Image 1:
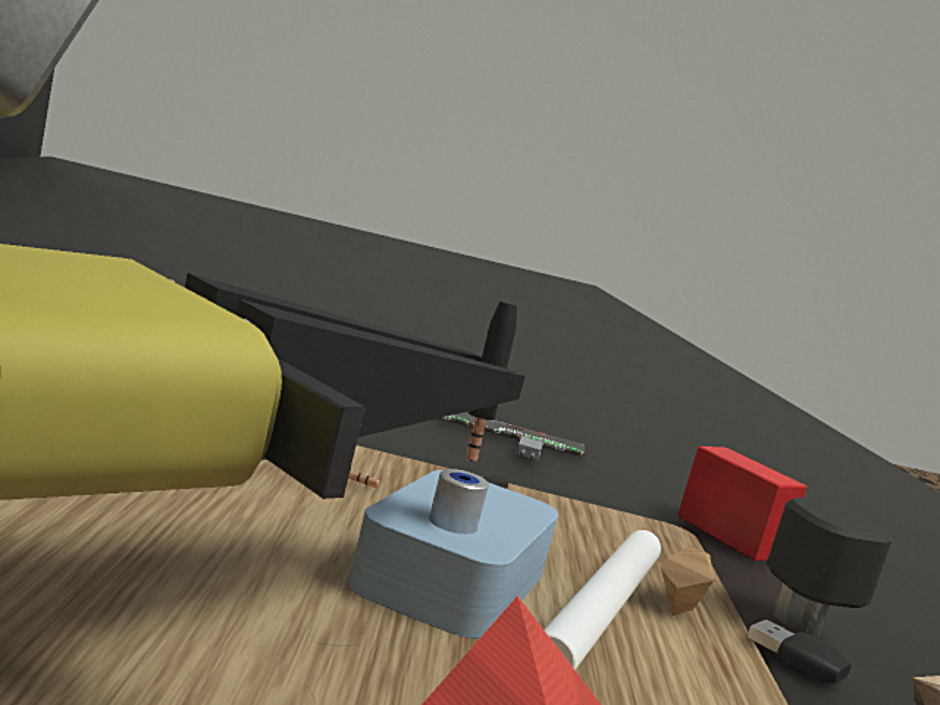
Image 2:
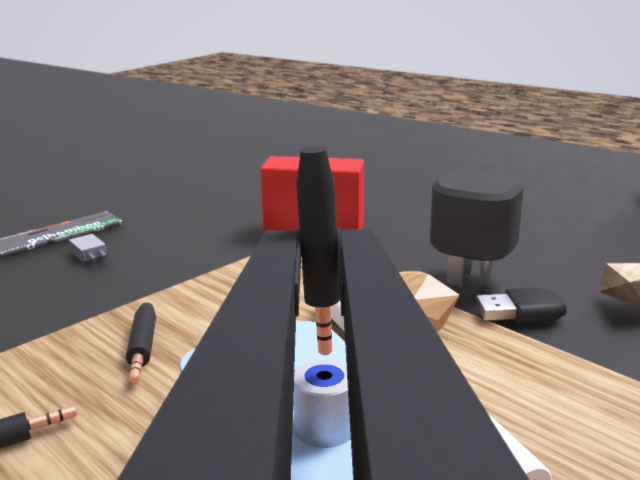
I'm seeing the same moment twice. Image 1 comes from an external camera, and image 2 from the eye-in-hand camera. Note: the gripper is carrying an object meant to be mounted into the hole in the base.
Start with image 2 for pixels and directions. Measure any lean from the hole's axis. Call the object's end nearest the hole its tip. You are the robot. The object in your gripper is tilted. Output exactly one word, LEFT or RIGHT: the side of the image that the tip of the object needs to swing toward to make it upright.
LEFT
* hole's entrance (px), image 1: (464, 478)
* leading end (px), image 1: (471, 460)
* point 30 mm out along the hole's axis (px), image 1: (488, 384)
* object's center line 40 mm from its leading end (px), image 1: (501, 332)
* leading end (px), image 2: (325, 352)
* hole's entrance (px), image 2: (324, 375)
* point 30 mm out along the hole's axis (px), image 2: (322, 260)
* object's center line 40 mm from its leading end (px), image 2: (315, 190)
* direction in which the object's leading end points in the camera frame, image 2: [0.05, 0.92, 0.38]
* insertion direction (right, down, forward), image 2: [0.02, 0.92, 0.39]
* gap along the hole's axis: 0.60 cm
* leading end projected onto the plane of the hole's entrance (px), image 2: (325, 374)
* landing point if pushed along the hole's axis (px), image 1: (466, 478)
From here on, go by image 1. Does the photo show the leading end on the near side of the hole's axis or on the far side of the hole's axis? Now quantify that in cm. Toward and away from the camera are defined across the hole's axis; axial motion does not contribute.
far side, 0.01 cm
